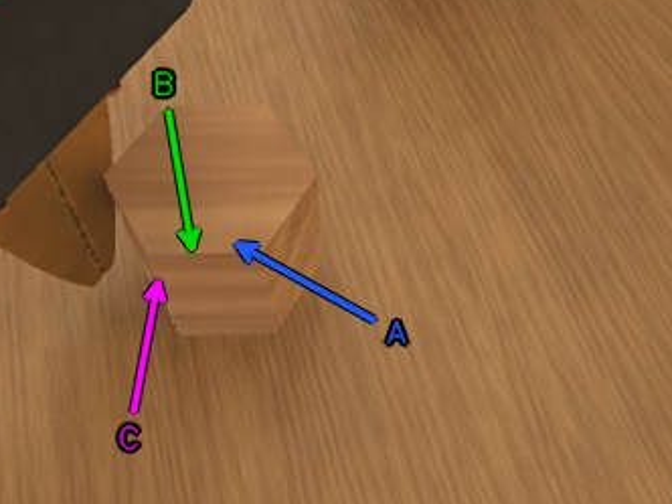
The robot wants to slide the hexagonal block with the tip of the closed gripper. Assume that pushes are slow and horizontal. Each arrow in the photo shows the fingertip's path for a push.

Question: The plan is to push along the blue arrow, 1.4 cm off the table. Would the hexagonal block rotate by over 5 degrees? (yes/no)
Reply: no
